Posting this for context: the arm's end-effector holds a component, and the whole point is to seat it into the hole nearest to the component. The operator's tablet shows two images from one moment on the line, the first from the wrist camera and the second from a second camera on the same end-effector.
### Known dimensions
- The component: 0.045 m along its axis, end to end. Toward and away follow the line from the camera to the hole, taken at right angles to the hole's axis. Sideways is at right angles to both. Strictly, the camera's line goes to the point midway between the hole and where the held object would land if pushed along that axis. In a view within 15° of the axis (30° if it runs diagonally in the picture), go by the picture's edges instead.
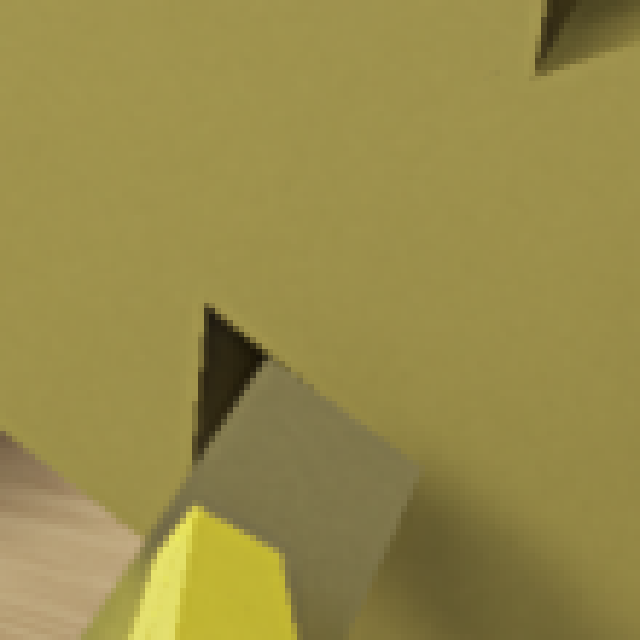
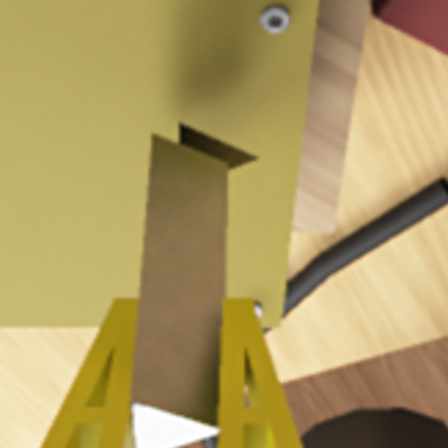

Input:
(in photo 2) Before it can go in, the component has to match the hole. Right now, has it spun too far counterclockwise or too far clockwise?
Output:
counterclockwise
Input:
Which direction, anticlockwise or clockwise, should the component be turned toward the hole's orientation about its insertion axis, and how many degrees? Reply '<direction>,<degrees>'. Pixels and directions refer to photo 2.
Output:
clockwise,3.0
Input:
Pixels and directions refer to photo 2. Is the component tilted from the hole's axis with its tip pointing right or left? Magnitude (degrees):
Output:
2.5° right
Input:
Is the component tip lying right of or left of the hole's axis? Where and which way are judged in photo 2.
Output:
Left
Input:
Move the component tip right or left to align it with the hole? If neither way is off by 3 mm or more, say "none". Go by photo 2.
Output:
Right
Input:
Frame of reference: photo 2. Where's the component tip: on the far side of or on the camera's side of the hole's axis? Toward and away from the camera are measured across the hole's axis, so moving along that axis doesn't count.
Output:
Camera's side
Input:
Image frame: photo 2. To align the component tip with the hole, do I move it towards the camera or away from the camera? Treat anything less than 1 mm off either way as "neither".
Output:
Away
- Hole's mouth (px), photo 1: [254, 408]
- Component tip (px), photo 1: [317, 448]
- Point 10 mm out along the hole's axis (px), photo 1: [209, 477]
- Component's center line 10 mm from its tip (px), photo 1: [278, 519]
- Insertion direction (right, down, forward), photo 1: [0.24, -0.41, 0.88]
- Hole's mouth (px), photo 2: [205, 157]
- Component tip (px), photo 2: [179, 162]
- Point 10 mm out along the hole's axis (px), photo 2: [207, 206]
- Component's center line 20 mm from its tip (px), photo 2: [173, 269]
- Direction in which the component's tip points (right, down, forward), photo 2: [0.00, -0.75, 0.66]
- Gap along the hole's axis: 5.7 mm
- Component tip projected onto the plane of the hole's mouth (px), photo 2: [179, 135]
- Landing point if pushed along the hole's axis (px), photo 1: [339, 410]
